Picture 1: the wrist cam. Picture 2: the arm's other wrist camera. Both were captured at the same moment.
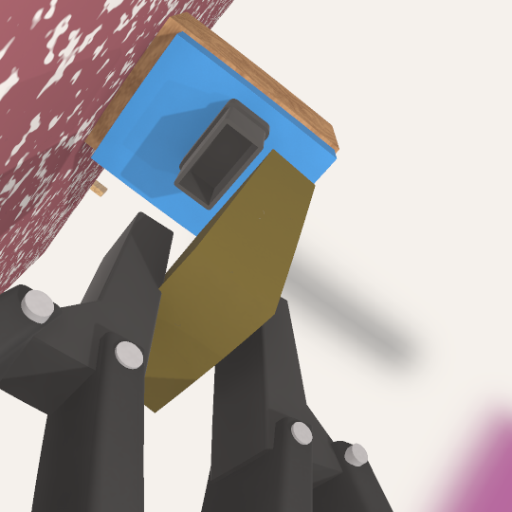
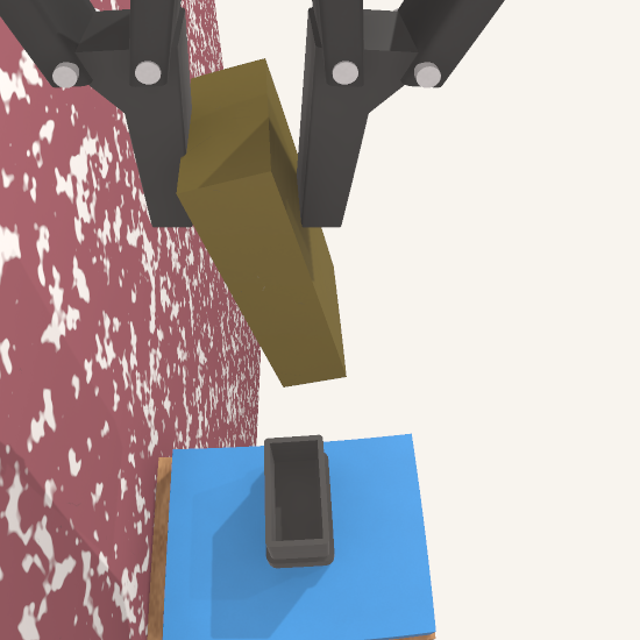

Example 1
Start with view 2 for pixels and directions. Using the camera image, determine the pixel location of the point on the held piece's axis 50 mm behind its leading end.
[263, 210]

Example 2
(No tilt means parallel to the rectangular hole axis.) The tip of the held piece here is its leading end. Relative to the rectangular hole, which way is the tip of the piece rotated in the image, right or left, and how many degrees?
Right, 10 degrees

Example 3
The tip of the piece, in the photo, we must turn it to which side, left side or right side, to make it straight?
left

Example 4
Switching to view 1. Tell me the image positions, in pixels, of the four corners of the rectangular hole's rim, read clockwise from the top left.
[226, 123], [258, 147], [208, 205], [178, 183]

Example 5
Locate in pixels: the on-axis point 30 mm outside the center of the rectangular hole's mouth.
[208, 190]

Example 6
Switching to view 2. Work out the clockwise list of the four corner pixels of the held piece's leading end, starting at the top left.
[278, 277], [333, 266], [346, 377], [283, 387]

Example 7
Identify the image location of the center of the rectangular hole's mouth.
[295, 489]

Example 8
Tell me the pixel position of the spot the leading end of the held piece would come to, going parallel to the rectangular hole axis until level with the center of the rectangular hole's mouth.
[317, 428]

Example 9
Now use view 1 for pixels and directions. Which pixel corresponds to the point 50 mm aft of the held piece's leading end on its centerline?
[213, 278]

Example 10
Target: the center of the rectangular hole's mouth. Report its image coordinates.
[217, 166]

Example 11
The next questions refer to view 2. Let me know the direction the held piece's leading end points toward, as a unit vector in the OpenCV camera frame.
[0.30, 0.63, 0.71]

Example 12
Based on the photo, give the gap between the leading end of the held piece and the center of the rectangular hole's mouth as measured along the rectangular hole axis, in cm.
7.57 cm

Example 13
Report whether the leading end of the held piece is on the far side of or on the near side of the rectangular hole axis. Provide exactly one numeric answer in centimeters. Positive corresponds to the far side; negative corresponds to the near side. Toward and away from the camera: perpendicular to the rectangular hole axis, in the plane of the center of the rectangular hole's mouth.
2.54

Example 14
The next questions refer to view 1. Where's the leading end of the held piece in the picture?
[255, 209]

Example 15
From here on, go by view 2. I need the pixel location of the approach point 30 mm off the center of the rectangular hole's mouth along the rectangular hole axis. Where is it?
[290, 462]

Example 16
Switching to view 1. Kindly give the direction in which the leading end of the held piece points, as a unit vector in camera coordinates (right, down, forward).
[0.27, -0.22, 0.94]

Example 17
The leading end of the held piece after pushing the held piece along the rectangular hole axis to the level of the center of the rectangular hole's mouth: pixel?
[265, 139]

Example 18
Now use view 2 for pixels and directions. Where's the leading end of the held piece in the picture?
[310, 323]
